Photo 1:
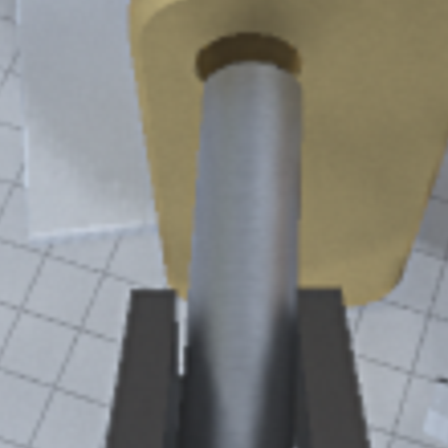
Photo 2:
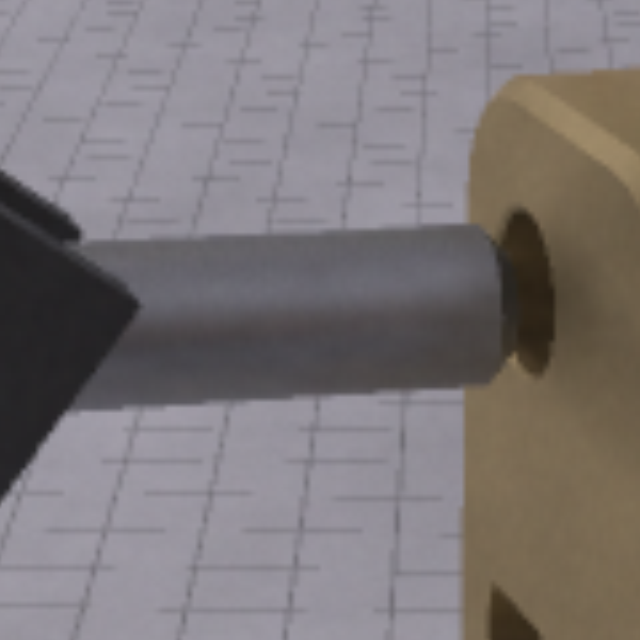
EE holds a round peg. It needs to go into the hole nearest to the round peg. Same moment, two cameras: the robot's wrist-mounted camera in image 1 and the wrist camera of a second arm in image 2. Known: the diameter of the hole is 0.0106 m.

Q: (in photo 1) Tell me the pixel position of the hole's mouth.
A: (247, 66)

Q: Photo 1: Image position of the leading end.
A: (253, 81)

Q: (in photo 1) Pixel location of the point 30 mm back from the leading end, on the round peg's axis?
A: (240, 355)

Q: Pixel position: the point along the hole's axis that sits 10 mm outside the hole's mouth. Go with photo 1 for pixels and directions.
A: (249, 150)

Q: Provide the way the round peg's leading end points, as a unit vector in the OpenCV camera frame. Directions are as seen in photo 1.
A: [0.06, -0.91, 0.41]

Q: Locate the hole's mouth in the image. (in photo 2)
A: (523, 293)

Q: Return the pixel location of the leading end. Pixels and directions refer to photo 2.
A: (502, 303)

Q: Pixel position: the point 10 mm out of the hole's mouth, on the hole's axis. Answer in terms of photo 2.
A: (372, 307)

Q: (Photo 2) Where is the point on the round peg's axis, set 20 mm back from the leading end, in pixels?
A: (189, 320)

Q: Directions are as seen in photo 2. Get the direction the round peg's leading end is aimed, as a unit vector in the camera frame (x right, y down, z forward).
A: [0.95, -0.07, 0.32]

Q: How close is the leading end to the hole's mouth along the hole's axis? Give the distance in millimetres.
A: 1.6 mm

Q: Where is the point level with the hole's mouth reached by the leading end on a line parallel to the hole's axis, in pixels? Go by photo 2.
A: (526, 301)

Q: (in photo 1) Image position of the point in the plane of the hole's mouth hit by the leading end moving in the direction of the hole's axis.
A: (253, 68)

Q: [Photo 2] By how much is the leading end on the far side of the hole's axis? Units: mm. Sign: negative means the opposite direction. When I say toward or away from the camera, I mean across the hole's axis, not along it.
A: -0.4

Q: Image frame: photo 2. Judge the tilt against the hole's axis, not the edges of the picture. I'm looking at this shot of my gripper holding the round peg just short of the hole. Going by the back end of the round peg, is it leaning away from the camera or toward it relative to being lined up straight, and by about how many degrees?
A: Away from the camera, 3°

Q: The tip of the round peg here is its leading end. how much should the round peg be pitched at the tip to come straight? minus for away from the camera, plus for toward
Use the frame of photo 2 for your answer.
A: -3°

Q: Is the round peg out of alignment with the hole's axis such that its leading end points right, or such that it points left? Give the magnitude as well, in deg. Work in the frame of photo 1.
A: Right, 3 deg
